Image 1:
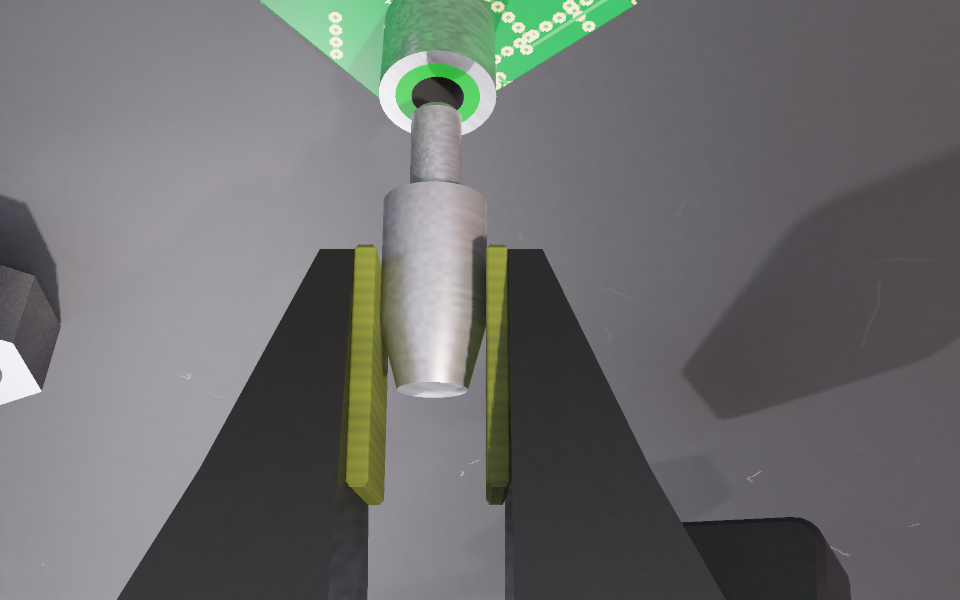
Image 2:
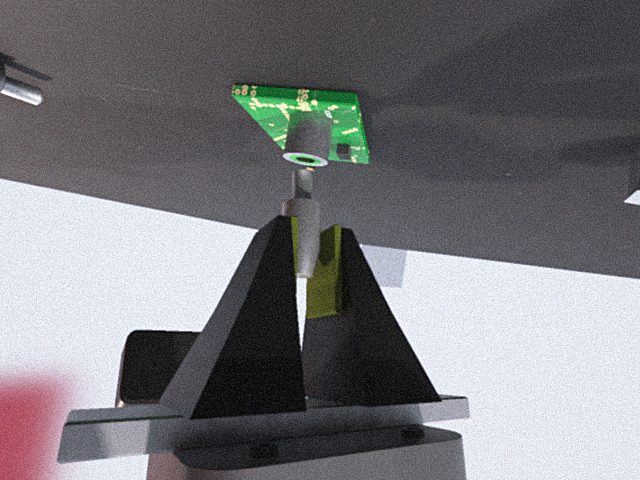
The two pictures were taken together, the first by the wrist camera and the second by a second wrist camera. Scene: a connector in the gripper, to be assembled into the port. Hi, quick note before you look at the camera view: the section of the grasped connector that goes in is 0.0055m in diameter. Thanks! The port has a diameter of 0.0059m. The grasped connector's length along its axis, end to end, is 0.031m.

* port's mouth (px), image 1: (437, 96)
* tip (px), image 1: (436, 110)
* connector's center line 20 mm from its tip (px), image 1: (434, 283)
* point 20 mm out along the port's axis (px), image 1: (433, 234)
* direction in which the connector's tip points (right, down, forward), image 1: [0.00, -0.95, 0.31]
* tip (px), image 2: (302, 171)
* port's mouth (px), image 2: (305, 159)
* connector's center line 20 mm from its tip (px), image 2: (300, 236)
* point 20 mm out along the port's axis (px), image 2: (294, 227)
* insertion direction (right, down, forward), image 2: [0.16, -0.99, 0.04]
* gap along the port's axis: 3 mm
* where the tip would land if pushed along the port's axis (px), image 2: (303, 160)
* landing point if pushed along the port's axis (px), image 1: (437, 89)
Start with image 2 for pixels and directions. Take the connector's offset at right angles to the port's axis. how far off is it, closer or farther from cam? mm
farther, 1 mm
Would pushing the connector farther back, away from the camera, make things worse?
Yes
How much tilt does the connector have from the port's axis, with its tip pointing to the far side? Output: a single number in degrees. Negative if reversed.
16
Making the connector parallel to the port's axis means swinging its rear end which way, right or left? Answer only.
left
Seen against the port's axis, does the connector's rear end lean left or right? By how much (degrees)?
7 deg right
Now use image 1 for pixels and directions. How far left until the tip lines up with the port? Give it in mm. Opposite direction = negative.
0
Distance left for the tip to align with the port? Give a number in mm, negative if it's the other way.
0
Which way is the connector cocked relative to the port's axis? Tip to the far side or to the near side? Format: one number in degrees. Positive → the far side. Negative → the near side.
-18
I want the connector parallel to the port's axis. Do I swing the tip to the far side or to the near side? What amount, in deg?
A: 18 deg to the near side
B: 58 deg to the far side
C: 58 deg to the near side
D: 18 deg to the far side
D
